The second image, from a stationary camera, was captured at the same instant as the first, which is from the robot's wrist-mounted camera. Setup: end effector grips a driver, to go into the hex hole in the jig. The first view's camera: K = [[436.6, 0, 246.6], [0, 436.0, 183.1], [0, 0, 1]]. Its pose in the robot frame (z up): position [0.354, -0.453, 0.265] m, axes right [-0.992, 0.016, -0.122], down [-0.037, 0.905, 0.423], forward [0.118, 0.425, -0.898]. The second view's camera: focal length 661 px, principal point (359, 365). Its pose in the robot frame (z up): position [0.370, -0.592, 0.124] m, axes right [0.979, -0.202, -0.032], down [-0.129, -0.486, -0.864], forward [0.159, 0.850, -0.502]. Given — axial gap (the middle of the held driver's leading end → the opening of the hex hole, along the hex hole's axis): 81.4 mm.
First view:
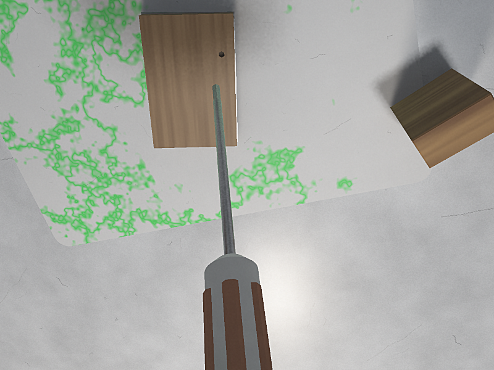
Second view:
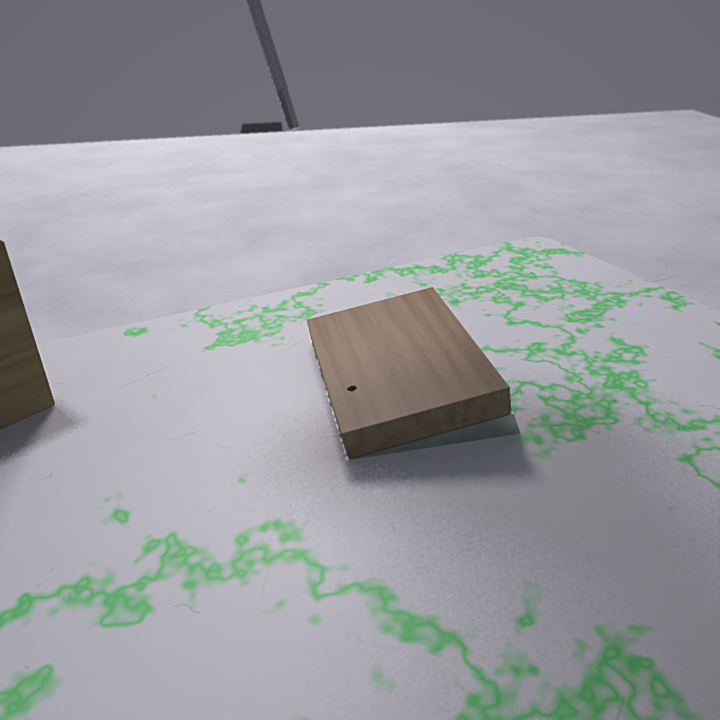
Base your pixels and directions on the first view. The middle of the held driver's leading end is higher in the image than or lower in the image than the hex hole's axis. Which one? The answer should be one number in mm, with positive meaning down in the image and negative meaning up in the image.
0.5

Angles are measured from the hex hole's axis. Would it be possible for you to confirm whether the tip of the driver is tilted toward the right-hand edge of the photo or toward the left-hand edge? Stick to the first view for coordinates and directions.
It is tilted toward the left-hand edge.

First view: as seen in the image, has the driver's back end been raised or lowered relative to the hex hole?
it's been lowered.

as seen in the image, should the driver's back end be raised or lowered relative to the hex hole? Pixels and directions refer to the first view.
it should be raised.

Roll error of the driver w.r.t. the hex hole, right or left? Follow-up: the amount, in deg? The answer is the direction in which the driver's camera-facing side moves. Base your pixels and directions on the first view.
Can't tell exactly from this view: probably between 16 degrees left and 23 degrees right. A closer look or another angle would help.
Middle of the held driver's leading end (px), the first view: (215, 87)
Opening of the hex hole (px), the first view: (221, 54)
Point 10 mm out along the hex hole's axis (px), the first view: (221, 57)
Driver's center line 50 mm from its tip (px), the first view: (223, 174)
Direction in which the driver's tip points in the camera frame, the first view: [-0.10, -0.72, 0.69]
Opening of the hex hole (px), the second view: (352, 388)
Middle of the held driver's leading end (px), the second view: (294, 129)
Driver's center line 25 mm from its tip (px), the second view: (262, 29)
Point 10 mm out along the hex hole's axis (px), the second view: (346, 362)
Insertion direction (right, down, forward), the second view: [0.18, 0.84, 0.52]
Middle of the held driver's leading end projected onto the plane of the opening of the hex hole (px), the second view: (352, 387)
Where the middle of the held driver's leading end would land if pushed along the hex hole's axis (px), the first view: (221, 55)
